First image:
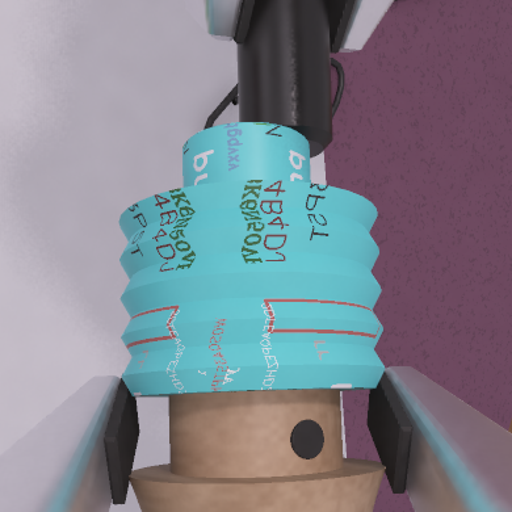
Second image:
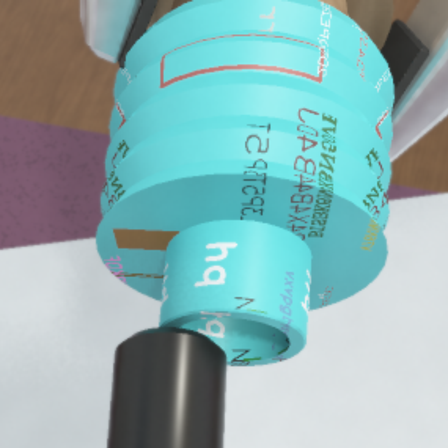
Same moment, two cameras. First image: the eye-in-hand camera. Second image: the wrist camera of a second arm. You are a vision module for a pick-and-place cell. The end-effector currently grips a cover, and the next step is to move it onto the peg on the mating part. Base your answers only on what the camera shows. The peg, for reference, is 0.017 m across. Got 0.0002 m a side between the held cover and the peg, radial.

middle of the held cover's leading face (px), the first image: x=245, y=149
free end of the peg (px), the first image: x=286, y=151
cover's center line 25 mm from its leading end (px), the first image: x=250, y=290
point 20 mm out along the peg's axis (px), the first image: x=289, y=260
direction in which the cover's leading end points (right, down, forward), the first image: [-0.03, -1.00, 0.08]
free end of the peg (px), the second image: x=171, y=347
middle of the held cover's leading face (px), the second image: x=231, y=341
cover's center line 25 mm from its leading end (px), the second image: x=243, y=191
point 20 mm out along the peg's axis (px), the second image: x=178, y=232
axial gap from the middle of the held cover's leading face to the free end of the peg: 1.1 mm
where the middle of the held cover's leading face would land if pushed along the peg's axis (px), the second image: x=231, y=347
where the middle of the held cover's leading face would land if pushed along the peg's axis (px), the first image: x=245, y=143
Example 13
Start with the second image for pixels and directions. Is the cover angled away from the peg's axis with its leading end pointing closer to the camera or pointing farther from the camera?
farther
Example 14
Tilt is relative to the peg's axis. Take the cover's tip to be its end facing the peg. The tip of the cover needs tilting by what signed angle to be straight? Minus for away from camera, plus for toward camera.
+4°
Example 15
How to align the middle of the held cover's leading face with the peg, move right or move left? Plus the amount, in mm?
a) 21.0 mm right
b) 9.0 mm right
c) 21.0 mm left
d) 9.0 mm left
d
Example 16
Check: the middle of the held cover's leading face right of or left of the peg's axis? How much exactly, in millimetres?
9.0 mm right
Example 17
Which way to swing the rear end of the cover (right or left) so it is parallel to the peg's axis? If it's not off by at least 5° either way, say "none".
none
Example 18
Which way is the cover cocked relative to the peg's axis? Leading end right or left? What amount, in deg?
2° left
